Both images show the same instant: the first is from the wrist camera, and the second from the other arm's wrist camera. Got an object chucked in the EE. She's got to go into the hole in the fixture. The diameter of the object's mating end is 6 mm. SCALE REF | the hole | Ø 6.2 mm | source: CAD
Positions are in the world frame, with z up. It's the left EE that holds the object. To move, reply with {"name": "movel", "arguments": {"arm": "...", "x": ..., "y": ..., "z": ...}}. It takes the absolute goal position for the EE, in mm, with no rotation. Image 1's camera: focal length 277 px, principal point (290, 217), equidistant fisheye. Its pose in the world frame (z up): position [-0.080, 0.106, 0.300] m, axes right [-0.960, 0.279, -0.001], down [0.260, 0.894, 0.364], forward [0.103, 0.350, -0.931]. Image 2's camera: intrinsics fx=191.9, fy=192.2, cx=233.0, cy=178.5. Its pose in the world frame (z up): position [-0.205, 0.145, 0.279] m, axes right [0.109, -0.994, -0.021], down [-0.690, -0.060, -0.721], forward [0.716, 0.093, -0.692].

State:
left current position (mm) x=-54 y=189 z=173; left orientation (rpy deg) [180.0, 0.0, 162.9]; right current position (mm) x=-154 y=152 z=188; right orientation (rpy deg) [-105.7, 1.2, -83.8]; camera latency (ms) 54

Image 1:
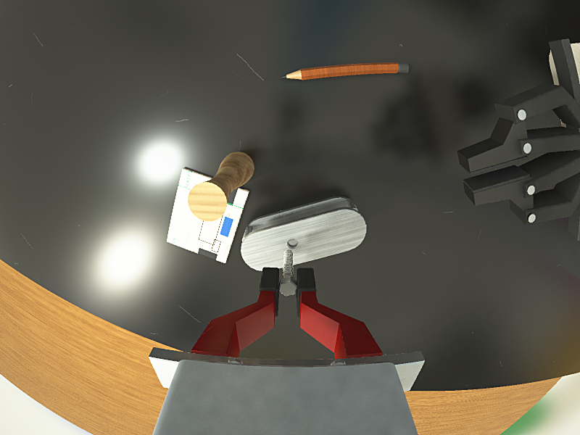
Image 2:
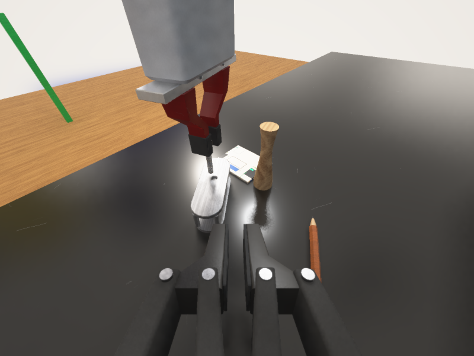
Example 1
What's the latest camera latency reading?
54 ms
